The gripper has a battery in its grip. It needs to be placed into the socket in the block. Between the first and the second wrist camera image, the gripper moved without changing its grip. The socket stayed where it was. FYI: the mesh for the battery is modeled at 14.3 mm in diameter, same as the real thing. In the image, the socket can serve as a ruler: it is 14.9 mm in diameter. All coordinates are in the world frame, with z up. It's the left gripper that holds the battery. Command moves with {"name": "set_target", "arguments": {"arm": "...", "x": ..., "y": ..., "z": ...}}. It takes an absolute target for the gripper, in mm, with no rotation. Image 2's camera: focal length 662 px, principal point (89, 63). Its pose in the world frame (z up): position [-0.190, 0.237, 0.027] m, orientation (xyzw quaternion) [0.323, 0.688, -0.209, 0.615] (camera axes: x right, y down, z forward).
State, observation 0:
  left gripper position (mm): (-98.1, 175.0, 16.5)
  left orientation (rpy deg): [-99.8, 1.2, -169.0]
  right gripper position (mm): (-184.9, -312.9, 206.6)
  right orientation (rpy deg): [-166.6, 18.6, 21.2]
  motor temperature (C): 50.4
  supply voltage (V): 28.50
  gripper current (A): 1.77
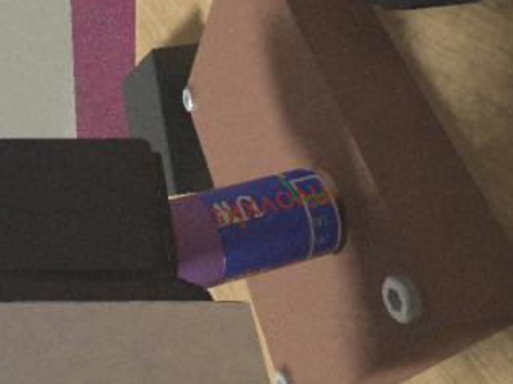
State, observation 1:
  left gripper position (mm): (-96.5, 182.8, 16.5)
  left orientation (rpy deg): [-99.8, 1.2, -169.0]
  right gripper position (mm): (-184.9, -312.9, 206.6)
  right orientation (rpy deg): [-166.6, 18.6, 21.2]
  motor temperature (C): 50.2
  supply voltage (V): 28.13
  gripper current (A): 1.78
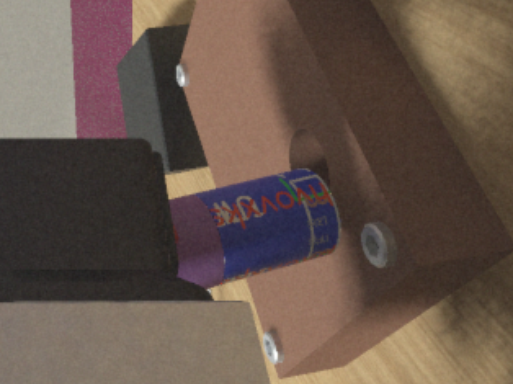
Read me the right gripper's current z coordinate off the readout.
206.6 mm
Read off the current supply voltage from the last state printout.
28.13 V
